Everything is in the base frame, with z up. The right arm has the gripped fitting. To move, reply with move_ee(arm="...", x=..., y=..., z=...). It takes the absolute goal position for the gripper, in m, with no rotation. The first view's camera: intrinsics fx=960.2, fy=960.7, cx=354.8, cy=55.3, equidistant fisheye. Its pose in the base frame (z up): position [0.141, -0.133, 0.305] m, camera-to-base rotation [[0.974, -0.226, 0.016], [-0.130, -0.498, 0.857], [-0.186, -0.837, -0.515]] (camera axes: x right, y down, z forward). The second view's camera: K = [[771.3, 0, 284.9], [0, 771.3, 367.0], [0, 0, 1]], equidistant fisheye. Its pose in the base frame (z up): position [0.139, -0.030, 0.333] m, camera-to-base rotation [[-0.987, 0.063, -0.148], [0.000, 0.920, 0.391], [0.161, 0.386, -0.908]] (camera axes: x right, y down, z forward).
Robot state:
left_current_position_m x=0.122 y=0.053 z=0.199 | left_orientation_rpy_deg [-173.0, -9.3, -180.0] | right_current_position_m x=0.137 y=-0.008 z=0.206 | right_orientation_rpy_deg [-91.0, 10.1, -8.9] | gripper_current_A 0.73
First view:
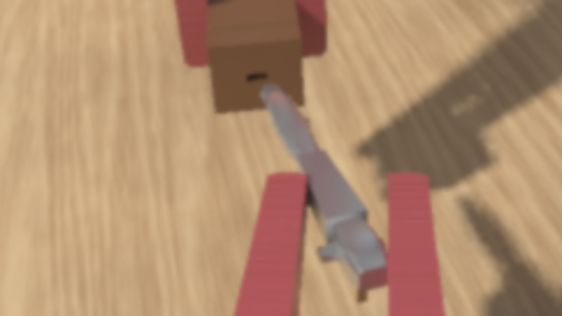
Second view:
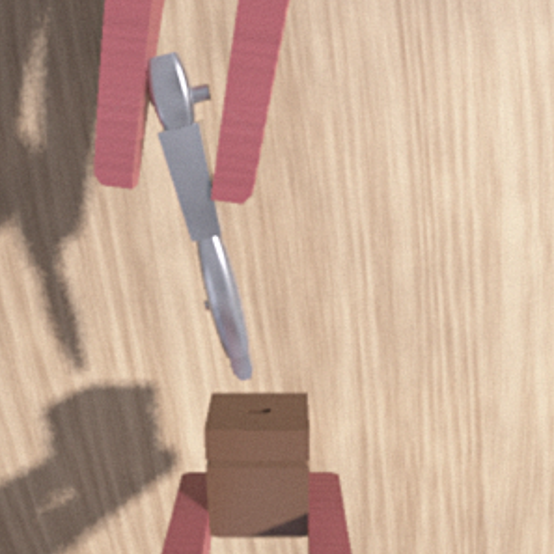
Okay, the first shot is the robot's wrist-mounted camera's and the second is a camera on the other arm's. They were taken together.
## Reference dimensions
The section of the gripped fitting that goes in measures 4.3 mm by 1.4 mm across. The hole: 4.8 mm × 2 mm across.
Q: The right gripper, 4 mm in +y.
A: move_ee(arm="right", x=0.137, y=-0.004, z=0.206)
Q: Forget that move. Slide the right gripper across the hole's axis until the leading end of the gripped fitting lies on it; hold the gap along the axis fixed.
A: move_ee(arm="right", x=0.135, y=-0.008, z=0.204)
